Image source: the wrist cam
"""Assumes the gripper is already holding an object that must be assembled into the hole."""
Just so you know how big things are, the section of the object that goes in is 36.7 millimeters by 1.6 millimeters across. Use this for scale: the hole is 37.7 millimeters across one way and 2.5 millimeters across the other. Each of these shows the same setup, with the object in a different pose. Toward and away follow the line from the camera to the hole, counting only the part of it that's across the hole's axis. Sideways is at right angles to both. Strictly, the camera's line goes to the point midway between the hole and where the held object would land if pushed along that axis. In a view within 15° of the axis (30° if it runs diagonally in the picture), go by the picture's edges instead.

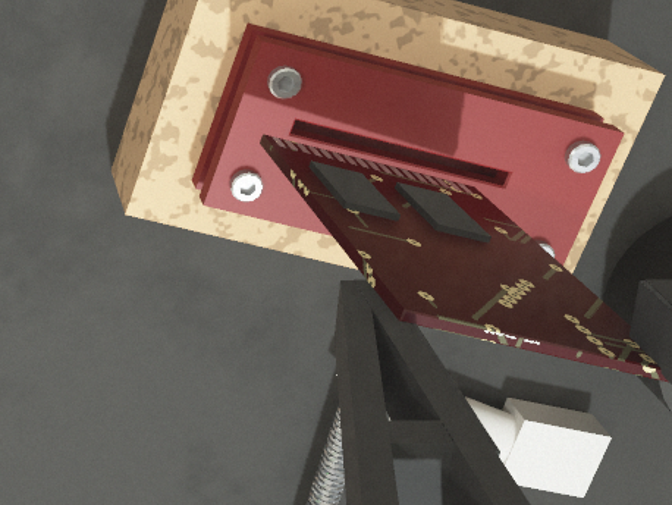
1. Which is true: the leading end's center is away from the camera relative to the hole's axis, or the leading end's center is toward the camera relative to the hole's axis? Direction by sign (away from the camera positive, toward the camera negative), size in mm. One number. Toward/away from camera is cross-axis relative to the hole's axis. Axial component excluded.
-6.8

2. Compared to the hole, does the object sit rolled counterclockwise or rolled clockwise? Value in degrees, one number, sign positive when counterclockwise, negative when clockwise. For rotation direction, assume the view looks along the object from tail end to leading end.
-1
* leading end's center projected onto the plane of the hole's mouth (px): (351, 145)

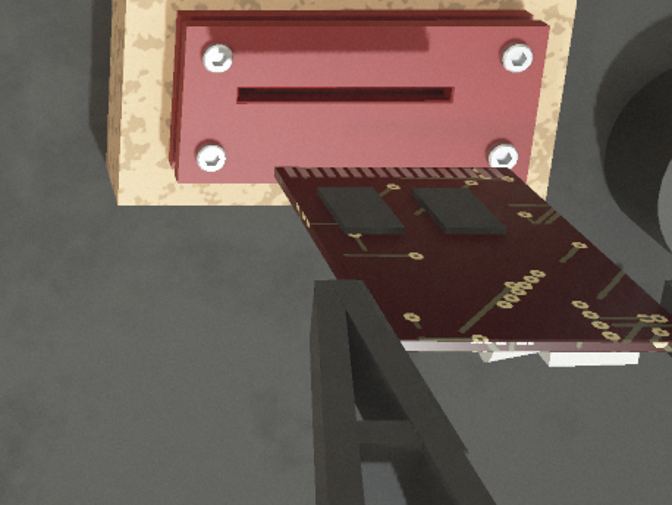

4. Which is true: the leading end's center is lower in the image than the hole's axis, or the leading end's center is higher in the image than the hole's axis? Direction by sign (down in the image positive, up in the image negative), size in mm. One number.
3.6

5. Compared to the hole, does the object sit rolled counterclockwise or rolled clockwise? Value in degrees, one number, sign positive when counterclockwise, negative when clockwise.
0
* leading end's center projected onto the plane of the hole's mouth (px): (343, 114)

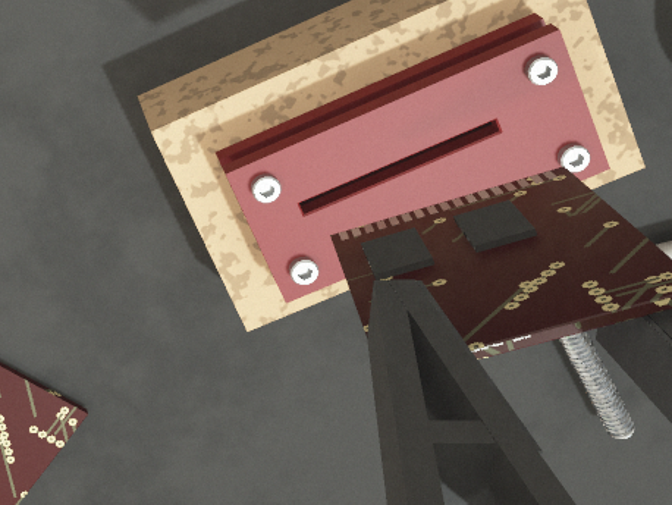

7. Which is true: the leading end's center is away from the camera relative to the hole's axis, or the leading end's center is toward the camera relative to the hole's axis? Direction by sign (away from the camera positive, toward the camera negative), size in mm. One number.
-6.4

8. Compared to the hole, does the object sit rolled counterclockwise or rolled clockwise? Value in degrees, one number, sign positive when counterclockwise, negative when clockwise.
-4
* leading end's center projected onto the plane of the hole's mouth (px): (387, 137)

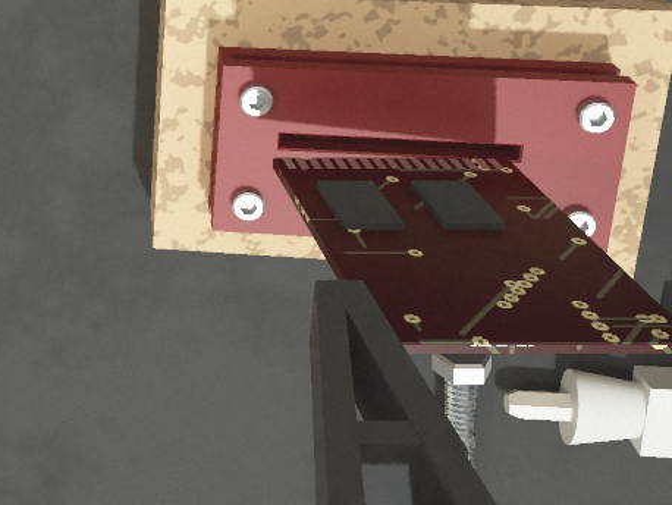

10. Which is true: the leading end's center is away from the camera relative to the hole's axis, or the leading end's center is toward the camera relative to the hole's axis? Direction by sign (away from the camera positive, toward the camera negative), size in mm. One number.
-1.5

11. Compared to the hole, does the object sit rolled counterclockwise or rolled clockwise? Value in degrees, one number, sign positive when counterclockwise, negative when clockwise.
0
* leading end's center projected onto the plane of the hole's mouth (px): (380, 146)

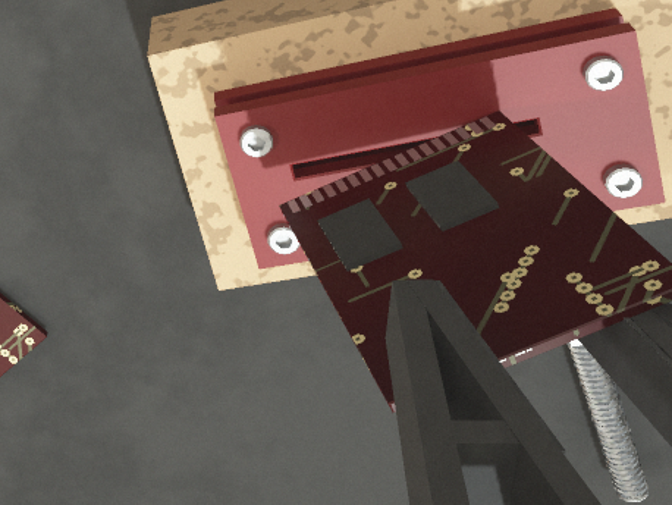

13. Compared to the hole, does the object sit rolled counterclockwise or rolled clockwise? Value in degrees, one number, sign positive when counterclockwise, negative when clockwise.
8
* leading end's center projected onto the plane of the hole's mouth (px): (385, 150)

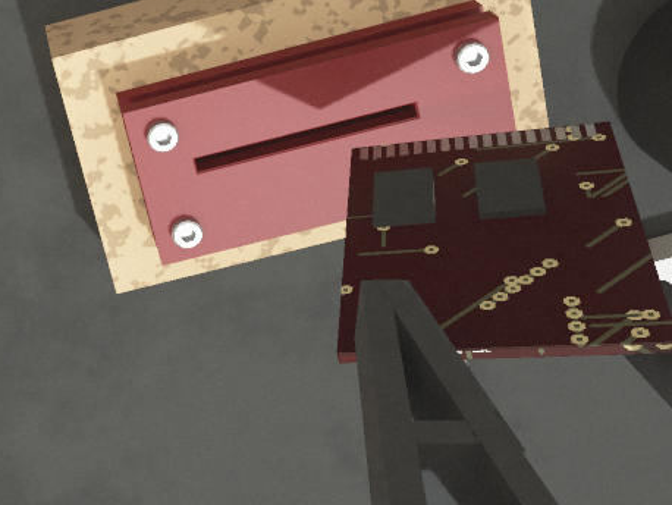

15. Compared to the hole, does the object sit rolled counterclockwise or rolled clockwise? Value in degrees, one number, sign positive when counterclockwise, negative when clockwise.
2
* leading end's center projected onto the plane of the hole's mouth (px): (436, 100)

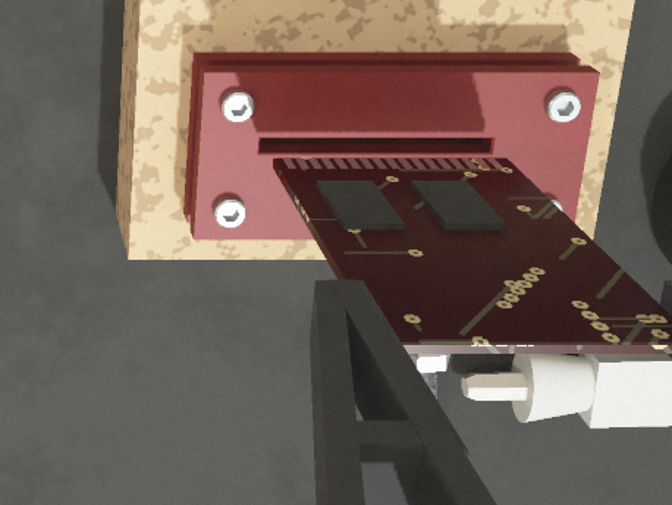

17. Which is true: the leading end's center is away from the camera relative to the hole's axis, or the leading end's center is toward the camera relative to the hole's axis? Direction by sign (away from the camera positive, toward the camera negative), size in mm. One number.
0.0

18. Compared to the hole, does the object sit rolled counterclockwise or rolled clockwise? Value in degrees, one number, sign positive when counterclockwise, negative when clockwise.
0
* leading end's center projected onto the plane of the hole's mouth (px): (376, 146)

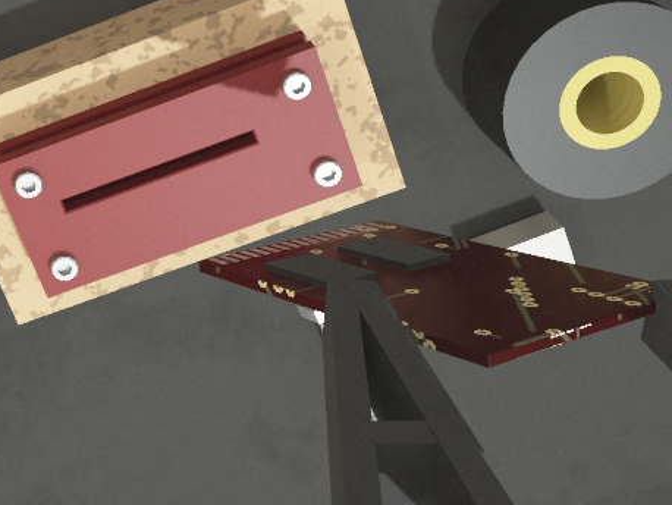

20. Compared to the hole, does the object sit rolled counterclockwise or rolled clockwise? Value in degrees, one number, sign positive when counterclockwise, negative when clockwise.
-22
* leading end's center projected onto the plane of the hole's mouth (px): (239, 146)
